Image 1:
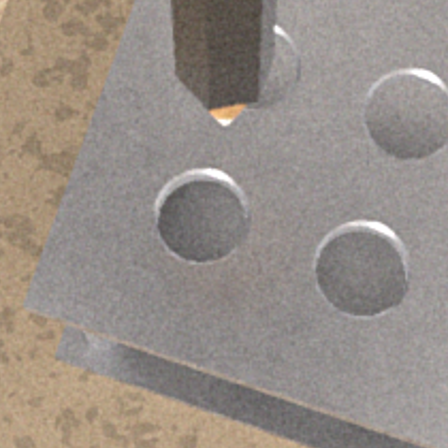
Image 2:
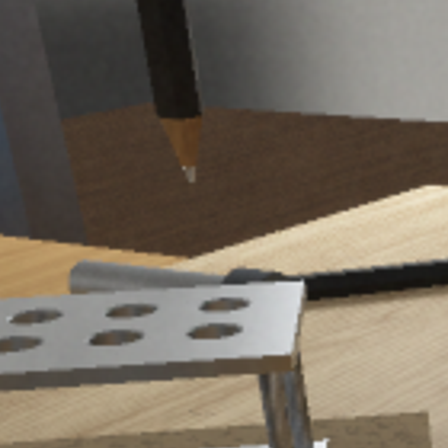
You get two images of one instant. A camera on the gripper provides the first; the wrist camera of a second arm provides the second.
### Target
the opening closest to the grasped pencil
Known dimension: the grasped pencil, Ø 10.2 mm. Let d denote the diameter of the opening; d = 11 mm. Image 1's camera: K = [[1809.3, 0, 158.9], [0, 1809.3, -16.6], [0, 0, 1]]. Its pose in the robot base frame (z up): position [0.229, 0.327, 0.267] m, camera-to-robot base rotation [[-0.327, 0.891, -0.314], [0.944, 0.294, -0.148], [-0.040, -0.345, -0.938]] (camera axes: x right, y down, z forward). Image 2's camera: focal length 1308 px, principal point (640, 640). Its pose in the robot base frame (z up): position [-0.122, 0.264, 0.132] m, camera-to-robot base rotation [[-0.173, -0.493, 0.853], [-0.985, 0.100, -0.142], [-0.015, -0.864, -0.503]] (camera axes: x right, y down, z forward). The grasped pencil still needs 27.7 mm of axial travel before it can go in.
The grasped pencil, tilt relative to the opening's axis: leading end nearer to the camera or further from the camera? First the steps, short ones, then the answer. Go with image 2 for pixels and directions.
If it were straight, the grasped pencil would be seen about 80° from end-on
It's seen about 73° from end-on
Its upper end leans 80 - 73 = 7° nearer to the camera, so its leading end points further from the camera
Final answer: further
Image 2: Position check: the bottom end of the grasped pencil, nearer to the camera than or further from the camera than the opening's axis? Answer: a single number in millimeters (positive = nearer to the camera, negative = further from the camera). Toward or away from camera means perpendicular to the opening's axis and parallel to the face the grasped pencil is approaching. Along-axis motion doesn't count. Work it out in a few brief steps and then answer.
Image 2: leading end at (191, 182), opening at (224, 304)
Image 1: leading end at (225, 120), opening at (201, 216)
Let g be the gap along the axis, d the offset away from image 2's camera, and s the offset to the right in image 2
s ≈ -2.2 mm
In image 2 it looks 25.5 mm out along the axis: 0.97 g + 0.26 d = 25.5
In image 1 it looks 10.1 mm out along the axis: 0.22 g - 0.94 d + 0.25 s = 10.1
Solving: g = 27.6 mm, d = -4.9 mm
Final answer: 4.9
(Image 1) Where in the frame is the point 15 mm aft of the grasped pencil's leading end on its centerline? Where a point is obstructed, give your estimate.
(224, 62)
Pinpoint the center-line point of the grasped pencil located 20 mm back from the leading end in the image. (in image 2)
(175, 82)
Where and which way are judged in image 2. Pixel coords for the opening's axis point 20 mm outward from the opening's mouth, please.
(208, 213)
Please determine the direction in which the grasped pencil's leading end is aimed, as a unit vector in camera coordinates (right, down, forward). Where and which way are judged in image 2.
[-0.04, 0.80, 0.59]
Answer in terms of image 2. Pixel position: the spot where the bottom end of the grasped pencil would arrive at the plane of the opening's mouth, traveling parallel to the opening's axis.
(214, 311)
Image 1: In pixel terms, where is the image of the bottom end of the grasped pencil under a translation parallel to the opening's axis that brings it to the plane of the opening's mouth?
(226, 182)
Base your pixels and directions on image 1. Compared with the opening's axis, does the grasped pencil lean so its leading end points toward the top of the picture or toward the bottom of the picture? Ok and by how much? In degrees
7° down
